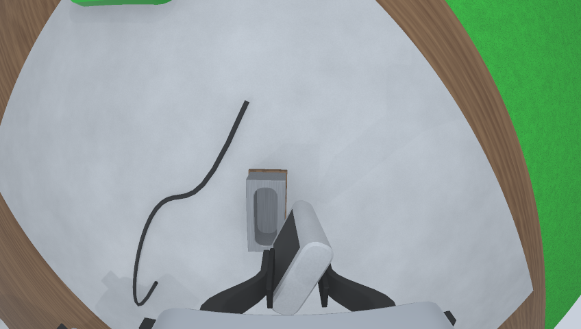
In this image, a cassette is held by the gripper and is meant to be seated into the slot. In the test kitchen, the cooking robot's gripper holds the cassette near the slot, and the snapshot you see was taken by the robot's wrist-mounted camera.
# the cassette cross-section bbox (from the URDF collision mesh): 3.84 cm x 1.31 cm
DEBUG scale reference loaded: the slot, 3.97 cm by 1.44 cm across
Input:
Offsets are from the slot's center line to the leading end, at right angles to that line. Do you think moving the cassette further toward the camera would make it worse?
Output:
No
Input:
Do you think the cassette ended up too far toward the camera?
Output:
No
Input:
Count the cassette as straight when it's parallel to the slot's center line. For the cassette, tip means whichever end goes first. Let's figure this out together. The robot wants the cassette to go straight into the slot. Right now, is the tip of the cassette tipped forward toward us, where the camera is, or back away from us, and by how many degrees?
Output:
Back away from us, 3 degrees.
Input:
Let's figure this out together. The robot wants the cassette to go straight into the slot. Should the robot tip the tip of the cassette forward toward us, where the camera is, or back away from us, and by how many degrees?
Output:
Forward toward us, 3 degrees.
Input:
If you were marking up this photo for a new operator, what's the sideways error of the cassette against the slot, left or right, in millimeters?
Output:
Right, 16.5 mm
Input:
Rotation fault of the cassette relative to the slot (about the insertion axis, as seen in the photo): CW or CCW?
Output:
CW
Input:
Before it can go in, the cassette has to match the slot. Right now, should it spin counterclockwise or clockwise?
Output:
counterclockwise
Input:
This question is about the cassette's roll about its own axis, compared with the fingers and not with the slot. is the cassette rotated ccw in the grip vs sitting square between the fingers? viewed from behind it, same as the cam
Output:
no
